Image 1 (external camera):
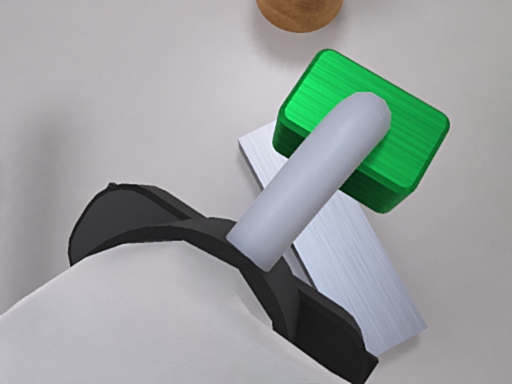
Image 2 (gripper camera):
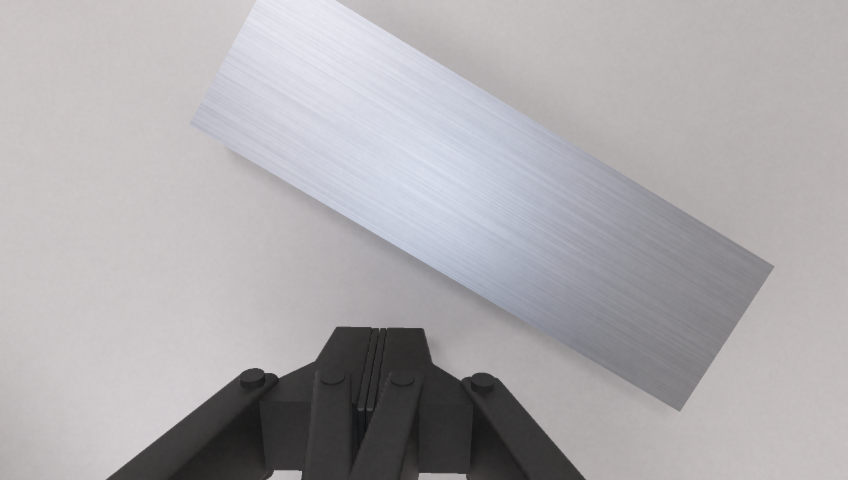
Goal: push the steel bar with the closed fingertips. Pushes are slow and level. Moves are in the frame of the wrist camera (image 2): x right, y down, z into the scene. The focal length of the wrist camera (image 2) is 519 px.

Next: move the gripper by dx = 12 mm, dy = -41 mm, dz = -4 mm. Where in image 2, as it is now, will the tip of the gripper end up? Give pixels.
[431, 182]

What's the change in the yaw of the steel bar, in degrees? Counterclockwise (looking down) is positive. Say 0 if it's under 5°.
-11

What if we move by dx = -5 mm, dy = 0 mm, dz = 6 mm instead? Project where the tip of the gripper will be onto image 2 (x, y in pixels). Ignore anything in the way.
[361, 351]
